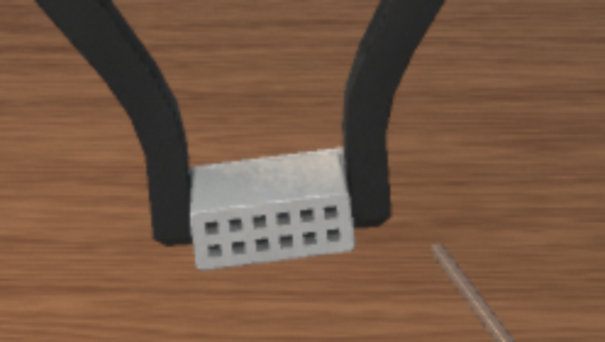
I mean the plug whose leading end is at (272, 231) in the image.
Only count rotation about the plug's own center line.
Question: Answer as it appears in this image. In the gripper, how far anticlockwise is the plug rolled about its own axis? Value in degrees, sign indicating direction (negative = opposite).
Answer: 2
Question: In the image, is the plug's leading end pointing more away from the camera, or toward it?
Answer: Toward
